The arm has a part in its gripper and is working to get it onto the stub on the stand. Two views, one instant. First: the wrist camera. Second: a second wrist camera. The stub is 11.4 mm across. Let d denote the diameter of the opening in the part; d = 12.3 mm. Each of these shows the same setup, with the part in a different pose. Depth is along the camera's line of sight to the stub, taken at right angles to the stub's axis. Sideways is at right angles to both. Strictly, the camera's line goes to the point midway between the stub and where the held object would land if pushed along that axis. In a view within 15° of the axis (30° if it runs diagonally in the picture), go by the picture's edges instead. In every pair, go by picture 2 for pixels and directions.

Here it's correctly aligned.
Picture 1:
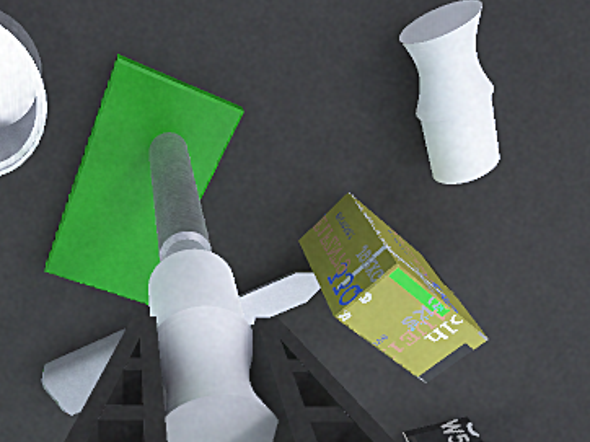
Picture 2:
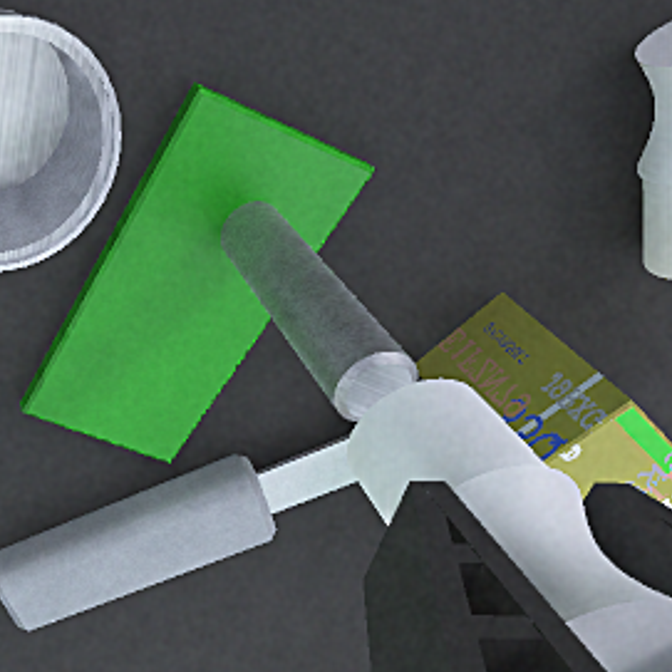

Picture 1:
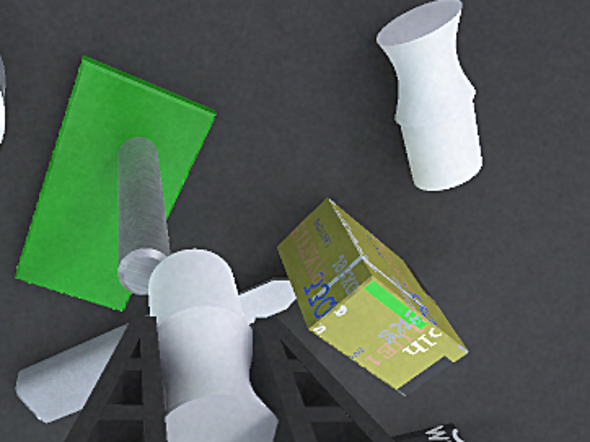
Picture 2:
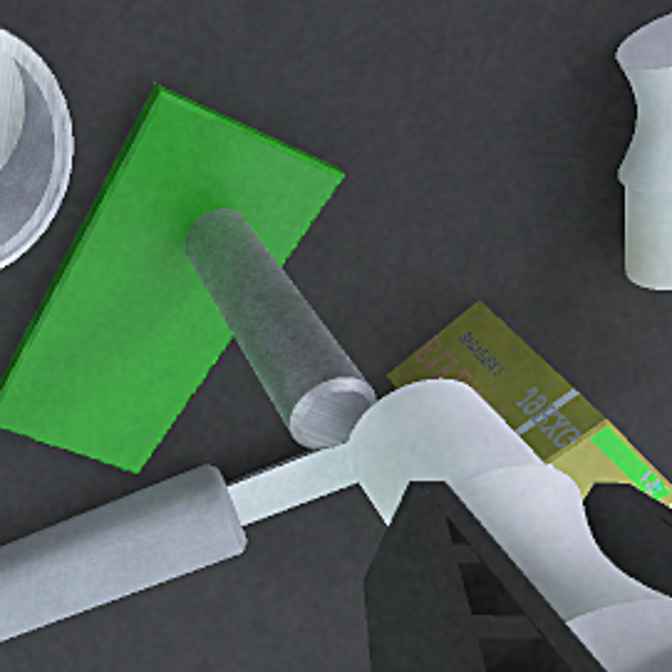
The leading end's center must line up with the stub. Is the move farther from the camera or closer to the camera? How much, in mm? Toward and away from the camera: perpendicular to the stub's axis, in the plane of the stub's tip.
6.4 mm closer

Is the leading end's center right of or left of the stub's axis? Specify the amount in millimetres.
6.4 mm right

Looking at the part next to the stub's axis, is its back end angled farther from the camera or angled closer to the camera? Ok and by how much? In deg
1° closer

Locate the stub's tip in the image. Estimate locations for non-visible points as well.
[335, 419]

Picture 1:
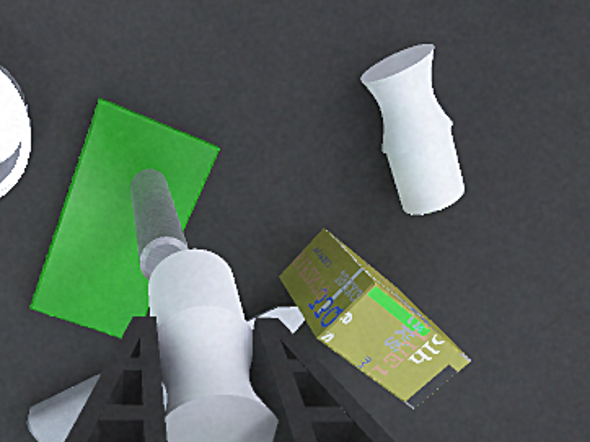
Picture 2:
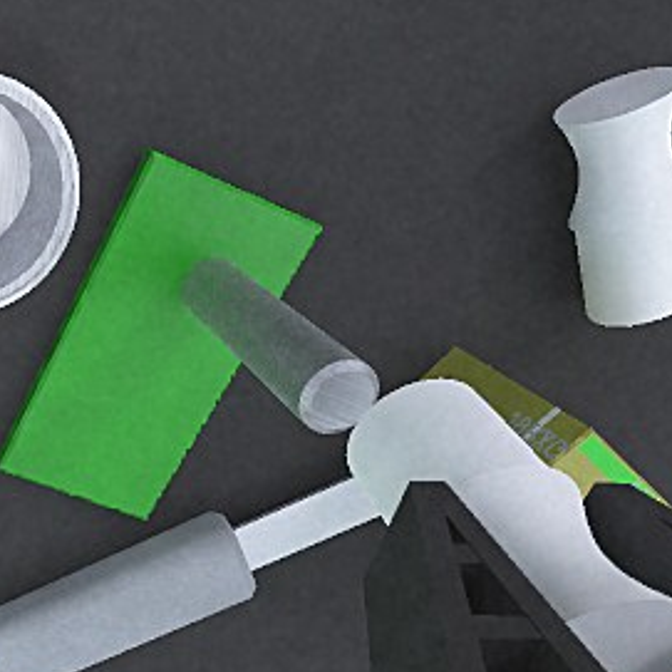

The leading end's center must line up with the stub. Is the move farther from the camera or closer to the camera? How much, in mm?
3.2 mm closer

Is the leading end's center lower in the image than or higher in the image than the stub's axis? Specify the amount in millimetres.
2.4 mm higher

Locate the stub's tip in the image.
[342, 400]

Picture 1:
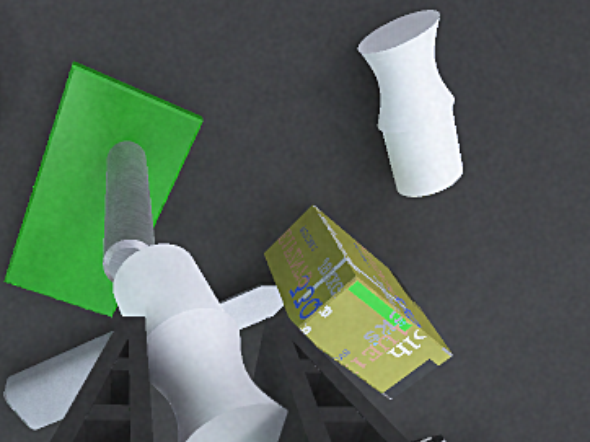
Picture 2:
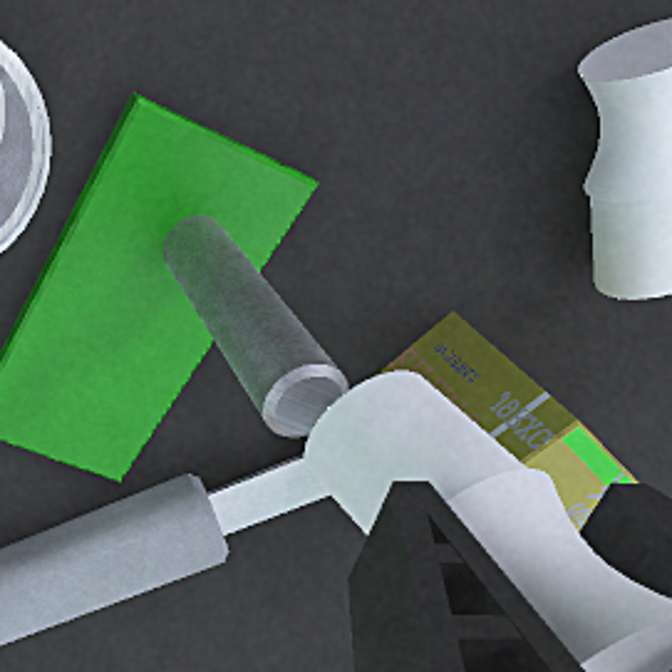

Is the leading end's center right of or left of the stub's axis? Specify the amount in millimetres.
4.0 mm right

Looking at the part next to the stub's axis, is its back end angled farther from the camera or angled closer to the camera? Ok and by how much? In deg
15° farther

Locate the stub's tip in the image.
[308, 406]

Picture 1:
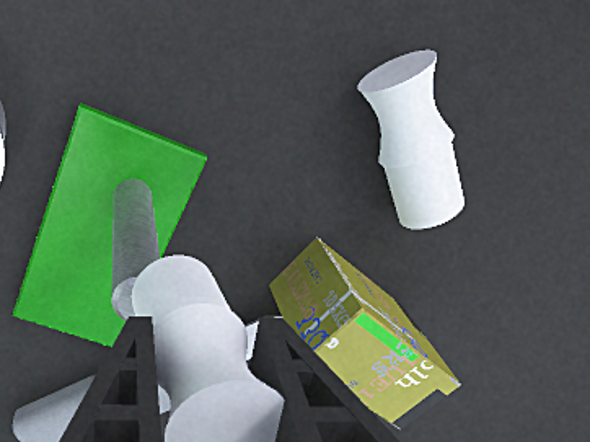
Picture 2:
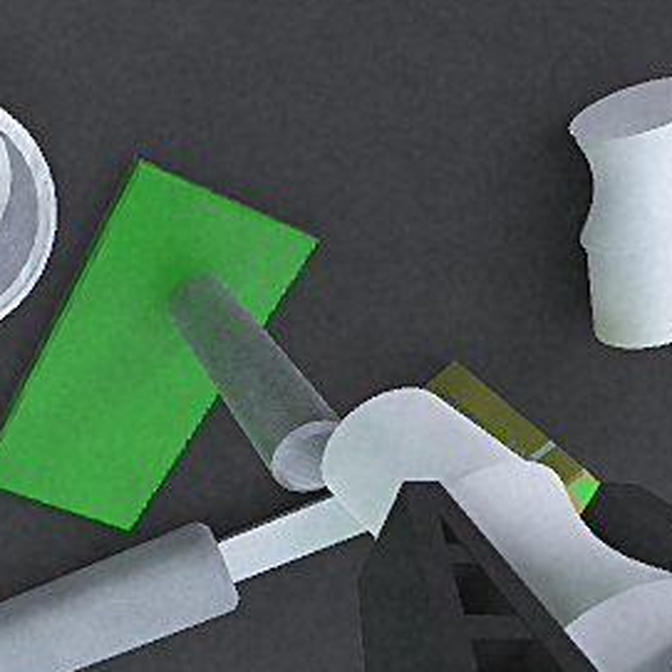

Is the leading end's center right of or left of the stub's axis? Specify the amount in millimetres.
7.6 mm right

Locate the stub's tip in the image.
[316, 461]

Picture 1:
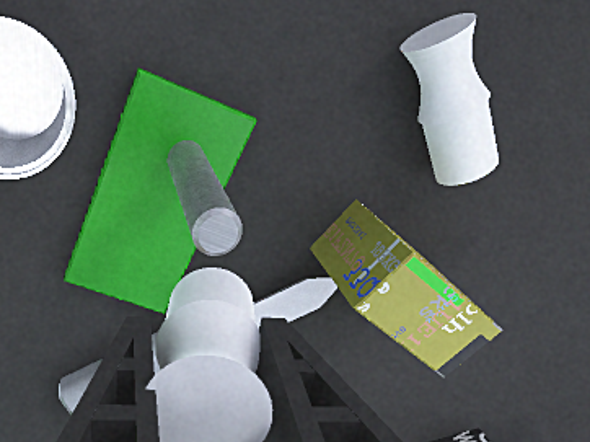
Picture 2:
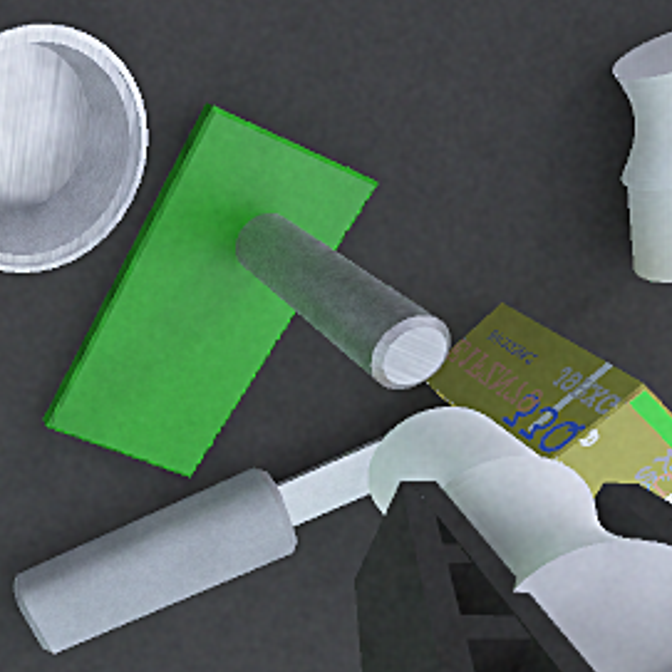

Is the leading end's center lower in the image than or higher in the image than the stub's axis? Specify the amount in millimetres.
9.1 mm lower

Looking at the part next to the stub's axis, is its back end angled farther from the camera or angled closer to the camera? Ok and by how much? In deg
12° closer

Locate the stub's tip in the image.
[414, 356]
